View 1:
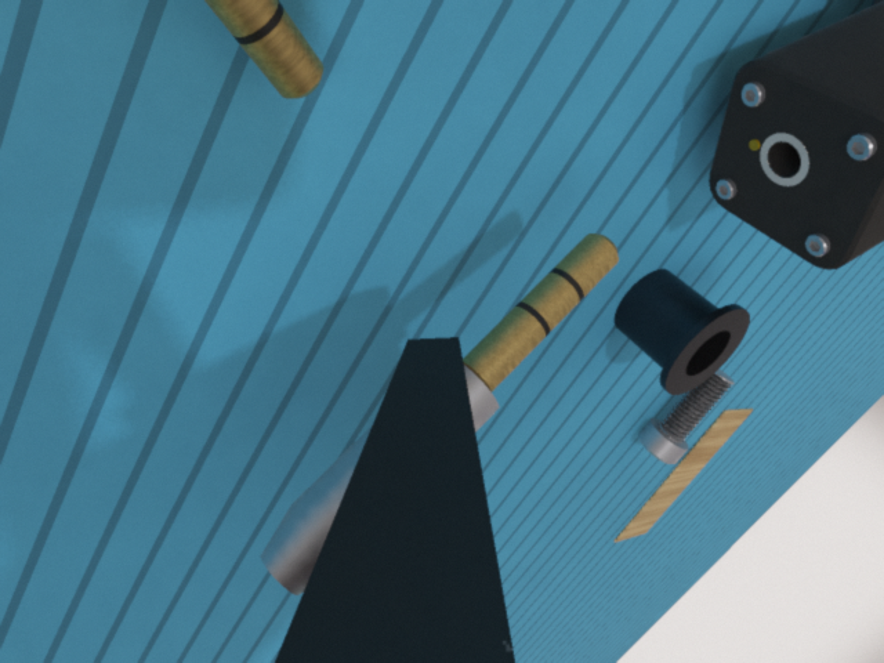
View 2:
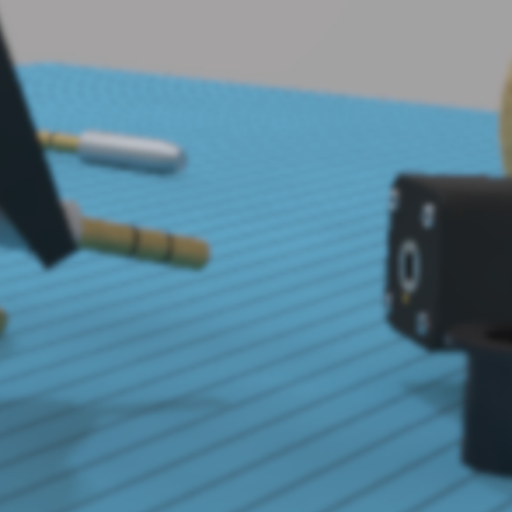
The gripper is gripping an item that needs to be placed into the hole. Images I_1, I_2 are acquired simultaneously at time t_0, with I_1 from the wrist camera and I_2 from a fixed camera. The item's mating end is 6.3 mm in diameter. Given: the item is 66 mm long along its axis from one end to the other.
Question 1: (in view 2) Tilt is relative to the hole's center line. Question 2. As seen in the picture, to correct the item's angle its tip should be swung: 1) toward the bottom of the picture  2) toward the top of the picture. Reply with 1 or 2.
2
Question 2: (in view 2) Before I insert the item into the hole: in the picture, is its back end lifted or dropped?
Lifted
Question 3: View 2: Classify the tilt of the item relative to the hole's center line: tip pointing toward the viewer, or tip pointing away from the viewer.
away
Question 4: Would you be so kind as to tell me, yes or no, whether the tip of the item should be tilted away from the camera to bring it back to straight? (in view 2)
No
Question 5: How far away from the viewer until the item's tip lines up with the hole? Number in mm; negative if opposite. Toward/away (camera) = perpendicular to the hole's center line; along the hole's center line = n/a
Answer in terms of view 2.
-2.4
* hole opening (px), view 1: (783, 159)
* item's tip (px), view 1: (605, 245)
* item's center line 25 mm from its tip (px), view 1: (494, 357)
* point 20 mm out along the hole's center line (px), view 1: (699, 204)
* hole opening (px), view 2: (409, 266)
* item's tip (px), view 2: (204, 256)
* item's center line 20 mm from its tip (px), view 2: (114, 239)
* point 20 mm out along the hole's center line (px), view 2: (311, 264)
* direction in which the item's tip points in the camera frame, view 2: [0.87, 0.24, 0.43]
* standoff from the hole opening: 40.9 mm
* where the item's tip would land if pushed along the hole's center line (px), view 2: (404, 260)
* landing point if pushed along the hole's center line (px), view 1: (791, 148)
